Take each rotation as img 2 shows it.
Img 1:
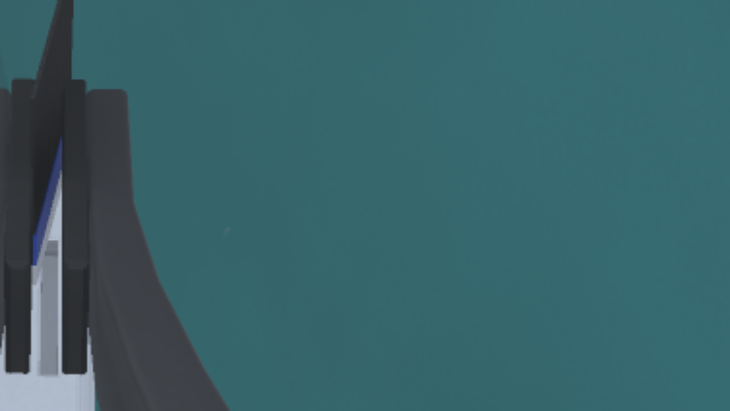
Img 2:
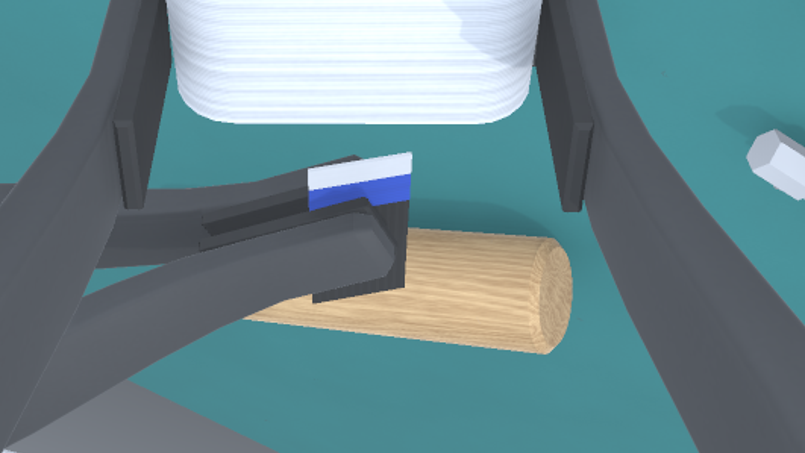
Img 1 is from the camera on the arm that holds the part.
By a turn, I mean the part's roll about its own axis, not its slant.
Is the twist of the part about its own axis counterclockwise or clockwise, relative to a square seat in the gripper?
Counterclockwise
